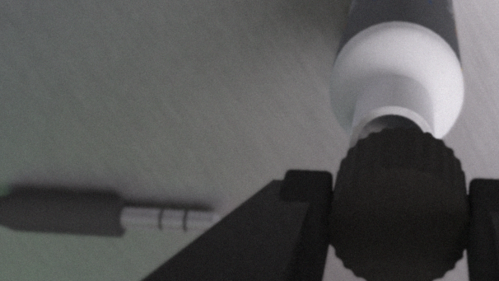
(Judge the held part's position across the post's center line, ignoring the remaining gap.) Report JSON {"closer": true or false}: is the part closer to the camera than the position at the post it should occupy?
{"closer": false}
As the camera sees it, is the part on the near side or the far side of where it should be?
the far side
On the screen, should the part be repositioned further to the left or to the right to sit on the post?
It should be repositioned further to the left.
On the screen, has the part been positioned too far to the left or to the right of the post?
It has been positioned too far to the right.
